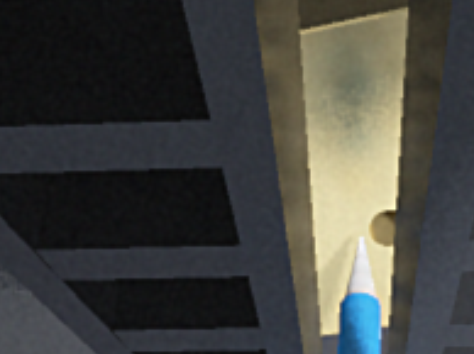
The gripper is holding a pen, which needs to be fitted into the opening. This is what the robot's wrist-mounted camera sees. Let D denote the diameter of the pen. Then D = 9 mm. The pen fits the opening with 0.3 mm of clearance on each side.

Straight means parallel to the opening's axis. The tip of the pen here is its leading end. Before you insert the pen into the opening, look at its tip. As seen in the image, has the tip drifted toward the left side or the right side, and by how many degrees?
The right side, 3 degrees

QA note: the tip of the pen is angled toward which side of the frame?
Right

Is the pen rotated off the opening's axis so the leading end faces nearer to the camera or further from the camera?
nearer

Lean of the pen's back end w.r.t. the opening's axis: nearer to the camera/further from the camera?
further

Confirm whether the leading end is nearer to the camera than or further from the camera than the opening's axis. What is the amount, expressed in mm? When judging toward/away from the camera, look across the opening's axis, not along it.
3 mm nearer

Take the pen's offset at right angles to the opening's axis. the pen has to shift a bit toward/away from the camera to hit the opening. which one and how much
away, 3 mm

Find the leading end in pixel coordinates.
(361, 238)

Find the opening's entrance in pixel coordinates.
(389, 228)

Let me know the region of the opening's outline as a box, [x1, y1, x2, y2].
[368, 209, 409, 246]

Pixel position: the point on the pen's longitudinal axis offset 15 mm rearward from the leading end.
(360, 289)

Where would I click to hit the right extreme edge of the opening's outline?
(409, 226)

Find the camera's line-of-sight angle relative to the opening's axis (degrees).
32

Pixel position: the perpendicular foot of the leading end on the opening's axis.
(390, 246)

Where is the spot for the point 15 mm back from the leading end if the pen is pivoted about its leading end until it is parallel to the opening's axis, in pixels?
(362, 278)

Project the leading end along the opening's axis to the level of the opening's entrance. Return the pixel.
(360, 220)

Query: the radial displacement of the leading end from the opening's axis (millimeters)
7
